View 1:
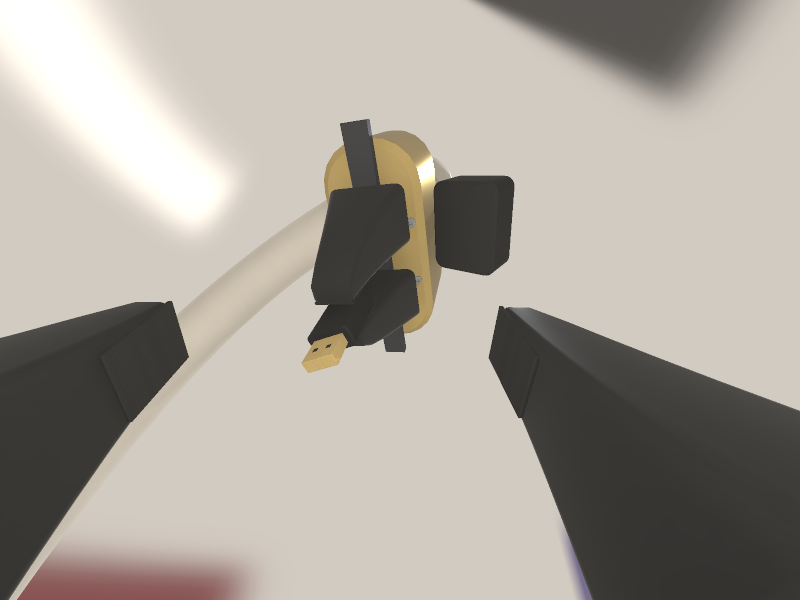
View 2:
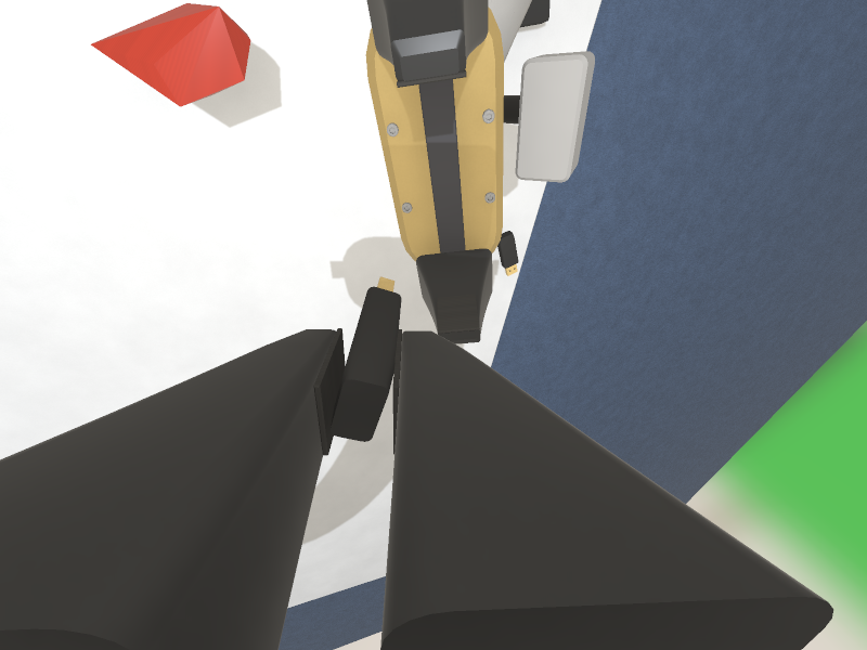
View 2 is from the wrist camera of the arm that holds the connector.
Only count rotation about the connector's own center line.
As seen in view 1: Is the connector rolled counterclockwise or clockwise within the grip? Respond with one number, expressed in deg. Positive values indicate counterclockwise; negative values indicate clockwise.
+16

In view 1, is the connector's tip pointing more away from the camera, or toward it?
Toward

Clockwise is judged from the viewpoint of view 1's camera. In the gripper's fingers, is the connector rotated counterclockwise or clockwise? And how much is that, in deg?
Counterclockwise, 16 degrees

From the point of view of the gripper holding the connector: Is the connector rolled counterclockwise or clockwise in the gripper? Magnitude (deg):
Clockwise, 16 degrees
